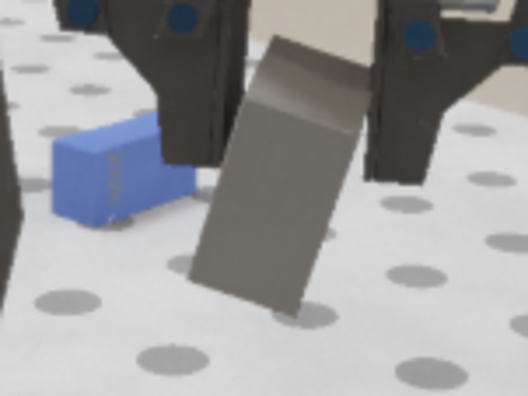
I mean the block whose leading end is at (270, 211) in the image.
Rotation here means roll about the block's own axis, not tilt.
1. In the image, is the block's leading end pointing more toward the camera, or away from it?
toward

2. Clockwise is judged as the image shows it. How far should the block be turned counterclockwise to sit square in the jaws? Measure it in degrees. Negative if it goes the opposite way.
15
